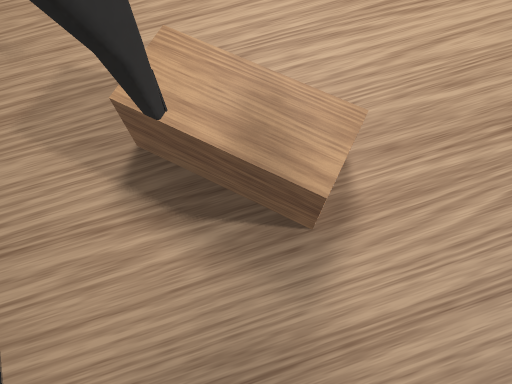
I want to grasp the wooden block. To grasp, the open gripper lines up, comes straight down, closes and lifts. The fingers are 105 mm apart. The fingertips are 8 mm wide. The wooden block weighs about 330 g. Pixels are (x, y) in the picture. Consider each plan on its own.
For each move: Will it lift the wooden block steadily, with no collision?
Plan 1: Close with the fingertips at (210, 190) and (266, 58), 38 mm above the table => Yes.
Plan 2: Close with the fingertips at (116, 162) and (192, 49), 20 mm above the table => Yes.
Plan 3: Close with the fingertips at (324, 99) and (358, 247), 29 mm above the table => No.
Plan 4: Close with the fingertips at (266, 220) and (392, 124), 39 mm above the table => No.
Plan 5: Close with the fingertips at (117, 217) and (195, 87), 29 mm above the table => No.
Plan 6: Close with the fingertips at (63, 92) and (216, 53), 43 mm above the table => No.
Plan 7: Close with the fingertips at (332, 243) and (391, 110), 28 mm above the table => No.
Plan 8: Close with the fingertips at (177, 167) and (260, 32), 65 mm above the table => No.
